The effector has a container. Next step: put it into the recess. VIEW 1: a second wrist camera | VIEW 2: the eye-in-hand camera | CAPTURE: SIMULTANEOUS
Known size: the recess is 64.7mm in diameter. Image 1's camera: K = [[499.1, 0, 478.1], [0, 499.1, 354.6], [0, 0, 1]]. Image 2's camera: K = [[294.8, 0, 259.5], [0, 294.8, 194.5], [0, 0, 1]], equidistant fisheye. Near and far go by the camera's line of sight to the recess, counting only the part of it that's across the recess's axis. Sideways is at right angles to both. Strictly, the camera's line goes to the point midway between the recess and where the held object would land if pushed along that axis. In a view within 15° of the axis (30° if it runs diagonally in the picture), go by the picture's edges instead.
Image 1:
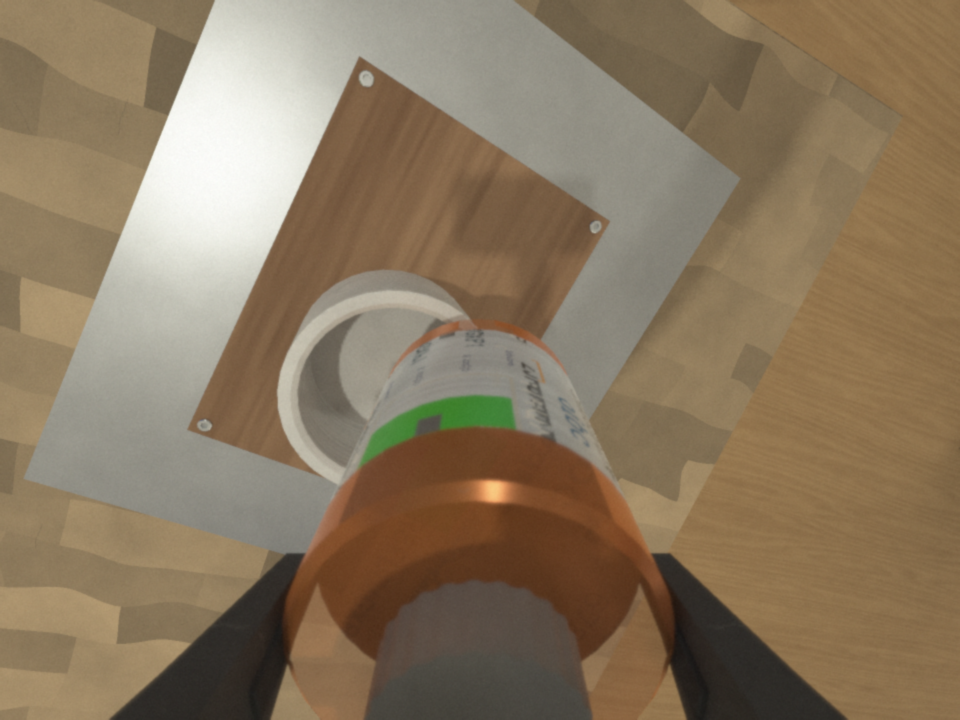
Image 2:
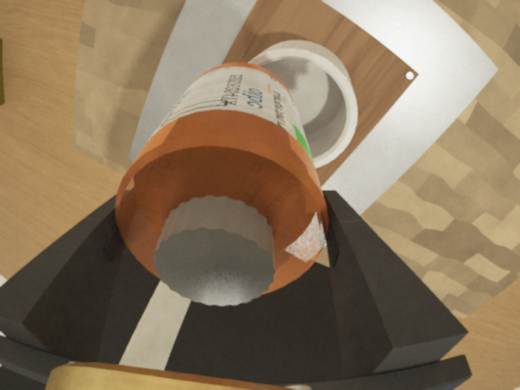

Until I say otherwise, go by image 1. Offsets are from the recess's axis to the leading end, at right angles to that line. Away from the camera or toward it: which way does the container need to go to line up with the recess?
toward
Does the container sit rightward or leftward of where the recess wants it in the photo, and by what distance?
Rightward, 26.5 mm
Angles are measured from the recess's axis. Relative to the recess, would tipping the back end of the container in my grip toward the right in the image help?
Yes
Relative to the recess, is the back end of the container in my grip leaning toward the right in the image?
No
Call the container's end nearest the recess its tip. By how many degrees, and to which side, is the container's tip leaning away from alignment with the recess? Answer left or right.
12 degrees, right
